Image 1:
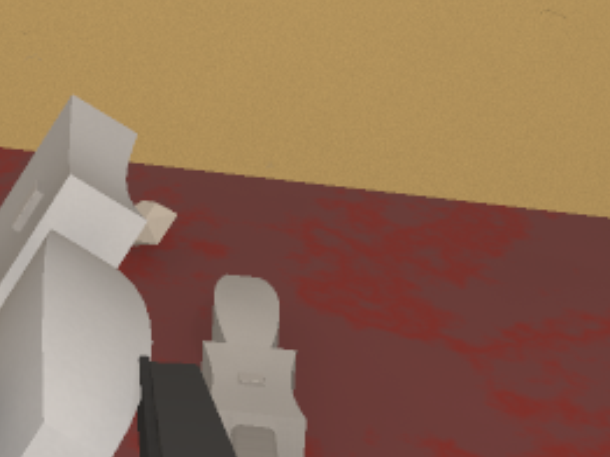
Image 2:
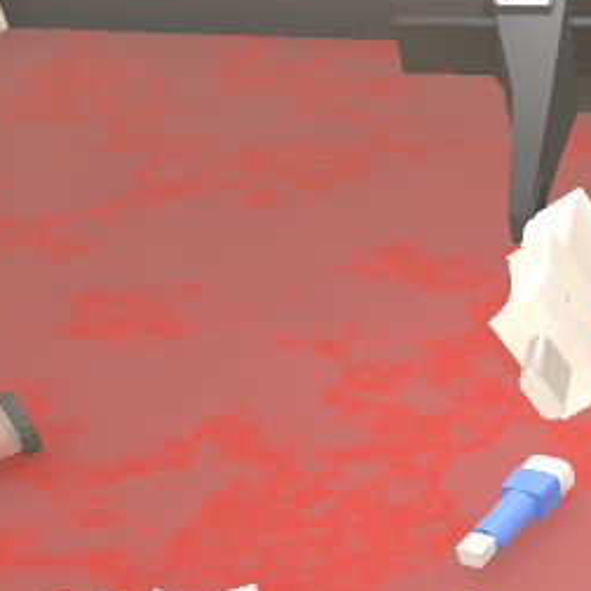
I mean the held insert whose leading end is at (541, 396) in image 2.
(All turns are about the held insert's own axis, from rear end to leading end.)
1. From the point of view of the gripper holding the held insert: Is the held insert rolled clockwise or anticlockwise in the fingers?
Clockwise

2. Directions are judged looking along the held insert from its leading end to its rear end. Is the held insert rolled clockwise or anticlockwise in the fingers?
Anticlockwise

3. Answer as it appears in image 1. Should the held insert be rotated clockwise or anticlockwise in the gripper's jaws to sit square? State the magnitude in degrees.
30° anticlockwise

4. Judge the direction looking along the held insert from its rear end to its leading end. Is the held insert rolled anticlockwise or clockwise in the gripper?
Clockwise

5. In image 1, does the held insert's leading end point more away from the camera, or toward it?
Away

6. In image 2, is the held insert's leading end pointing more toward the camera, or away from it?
Toward
